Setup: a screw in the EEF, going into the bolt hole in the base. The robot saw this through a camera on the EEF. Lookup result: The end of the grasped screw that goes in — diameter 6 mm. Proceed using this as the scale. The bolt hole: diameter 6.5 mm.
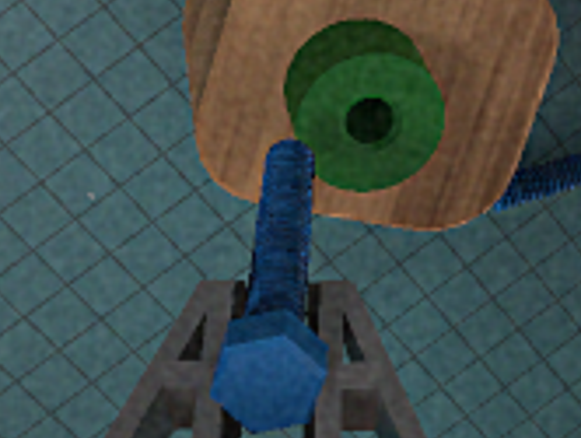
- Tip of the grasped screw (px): (290, 159)
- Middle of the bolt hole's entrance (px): (371, 123)
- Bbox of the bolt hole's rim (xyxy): [346, 100, 395, 146]
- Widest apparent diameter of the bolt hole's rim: 51 px
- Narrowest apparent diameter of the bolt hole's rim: 45 px
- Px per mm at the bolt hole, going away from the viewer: 6.9
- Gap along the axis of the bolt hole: 9.0 mm
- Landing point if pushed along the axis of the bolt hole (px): (280, 122)
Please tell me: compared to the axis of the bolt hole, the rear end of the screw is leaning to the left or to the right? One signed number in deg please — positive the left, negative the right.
10
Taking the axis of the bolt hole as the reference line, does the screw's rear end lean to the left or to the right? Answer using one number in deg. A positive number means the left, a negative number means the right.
10
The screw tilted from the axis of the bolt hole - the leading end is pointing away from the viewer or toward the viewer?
Away
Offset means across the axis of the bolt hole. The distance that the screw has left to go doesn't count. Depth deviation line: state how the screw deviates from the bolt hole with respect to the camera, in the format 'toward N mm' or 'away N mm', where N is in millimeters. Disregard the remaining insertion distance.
toward 4.5 mm
